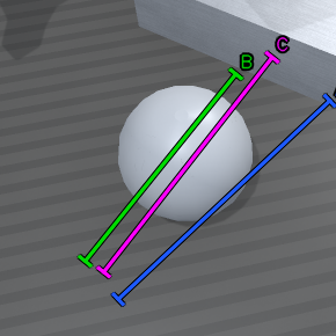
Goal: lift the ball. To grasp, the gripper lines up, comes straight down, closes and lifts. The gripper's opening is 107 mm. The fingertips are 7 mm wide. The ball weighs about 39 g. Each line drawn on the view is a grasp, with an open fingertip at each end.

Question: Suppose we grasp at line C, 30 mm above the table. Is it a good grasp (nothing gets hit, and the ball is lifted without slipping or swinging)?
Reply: Yes.
